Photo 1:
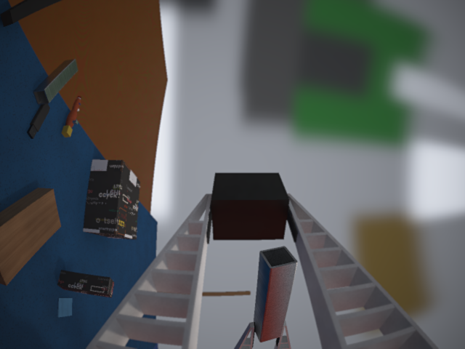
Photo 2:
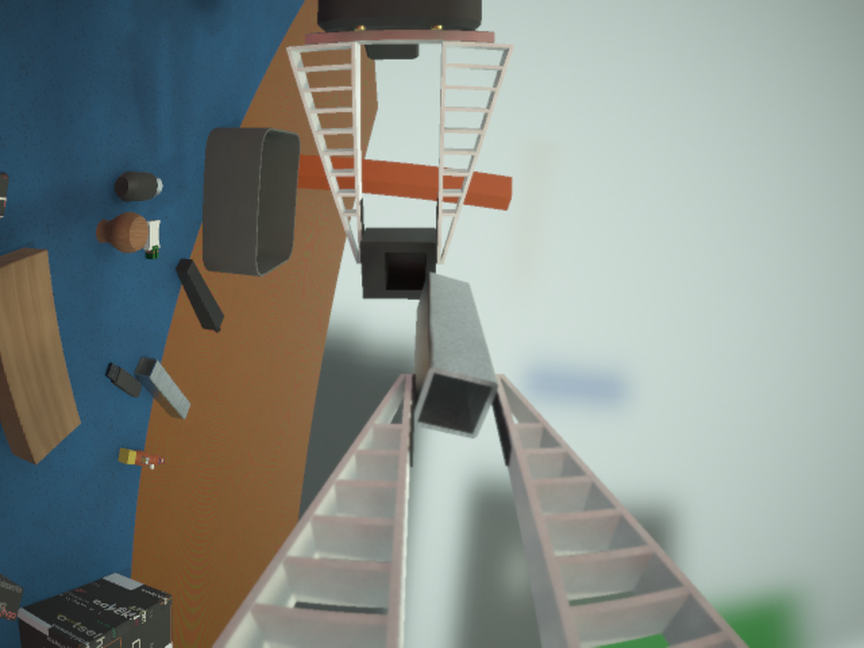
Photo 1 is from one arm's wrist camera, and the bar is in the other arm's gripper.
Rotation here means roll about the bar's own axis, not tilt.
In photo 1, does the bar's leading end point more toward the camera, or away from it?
Toward
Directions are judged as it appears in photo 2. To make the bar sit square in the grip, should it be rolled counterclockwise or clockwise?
Counterclockwise
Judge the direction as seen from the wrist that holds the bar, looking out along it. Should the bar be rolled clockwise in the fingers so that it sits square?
No
